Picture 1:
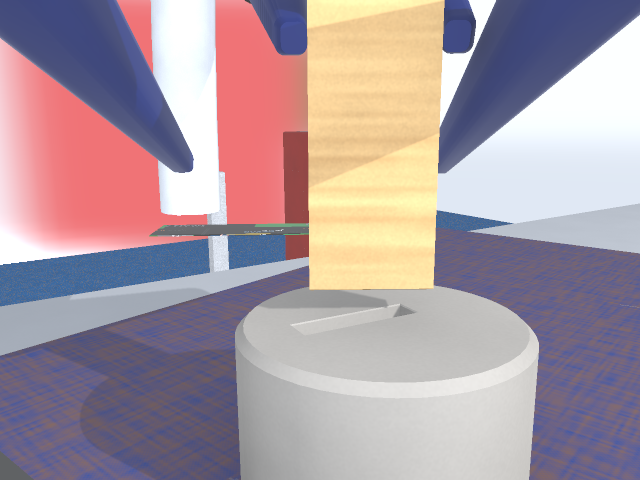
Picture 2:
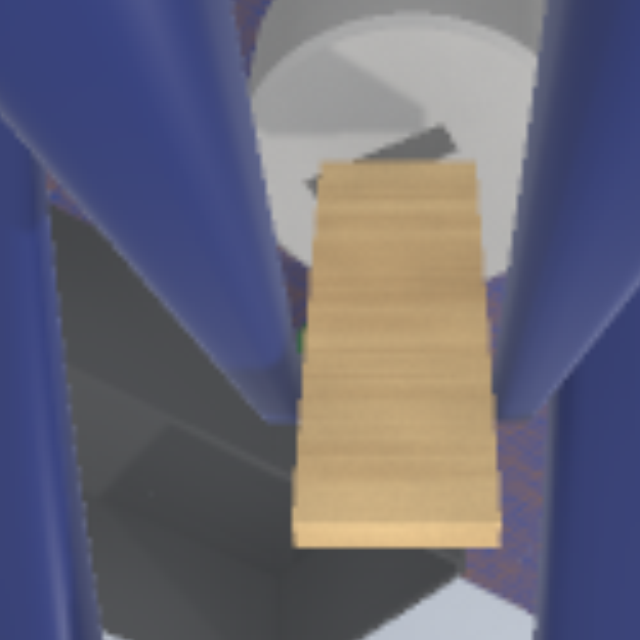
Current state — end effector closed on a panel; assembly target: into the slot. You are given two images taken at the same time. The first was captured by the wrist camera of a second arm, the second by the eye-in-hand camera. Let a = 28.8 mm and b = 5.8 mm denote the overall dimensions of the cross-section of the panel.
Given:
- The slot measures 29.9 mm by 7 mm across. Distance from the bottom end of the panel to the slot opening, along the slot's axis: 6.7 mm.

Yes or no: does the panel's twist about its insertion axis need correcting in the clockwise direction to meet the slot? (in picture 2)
No
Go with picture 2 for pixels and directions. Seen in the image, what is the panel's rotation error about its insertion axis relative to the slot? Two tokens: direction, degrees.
clockwise 27
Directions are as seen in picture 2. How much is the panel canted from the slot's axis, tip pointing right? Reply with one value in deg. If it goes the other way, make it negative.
0
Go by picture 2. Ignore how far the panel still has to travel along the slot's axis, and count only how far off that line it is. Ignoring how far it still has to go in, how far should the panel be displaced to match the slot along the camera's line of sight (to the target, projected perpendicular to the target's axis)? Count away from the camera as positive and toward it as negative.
+3.4 mm
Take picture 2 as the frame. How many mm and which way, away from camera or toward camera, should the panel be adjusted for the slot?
3.4 mm away from the camera.
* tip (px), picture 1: (370, 286)
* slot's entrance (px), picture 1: (356, 318)
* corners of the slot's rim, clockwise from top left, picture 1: (291, 324), (399, 304), (417, 312), (305, 334)
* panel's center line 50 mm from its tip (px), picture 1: (373, 66)
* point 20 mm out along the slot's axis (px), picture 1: (356, 234)
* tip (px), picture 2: (398, 173)
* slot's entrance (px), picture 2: (379, 166)
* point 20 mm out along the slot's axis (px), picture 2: (377, 231)
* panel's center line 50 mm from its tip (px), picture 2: (397, 361)
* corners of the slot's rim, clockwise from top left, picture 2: (303, 182), (442, 124), (458, 151), (321, 207)
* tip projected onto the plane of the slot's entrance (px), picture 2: (398, 152)
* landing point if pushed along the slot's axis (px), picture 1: (369, 313)
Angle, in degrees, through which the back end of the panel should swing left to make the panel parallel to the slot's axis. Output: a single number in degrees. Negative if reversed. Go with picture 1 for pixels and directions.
0
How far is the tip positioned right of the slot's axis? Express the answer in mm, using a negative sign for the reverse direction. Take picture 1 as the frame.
3.2
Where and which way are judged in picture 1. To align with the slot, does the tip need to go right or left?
left
